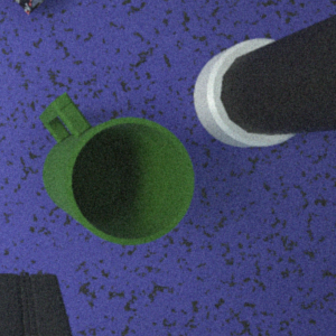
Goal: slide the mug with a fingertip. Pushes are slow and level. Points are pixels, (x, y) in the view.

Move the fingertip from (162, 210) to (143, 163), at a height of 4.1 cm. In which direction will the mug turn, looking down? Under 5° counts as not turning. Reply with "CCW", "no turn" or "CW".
CCW
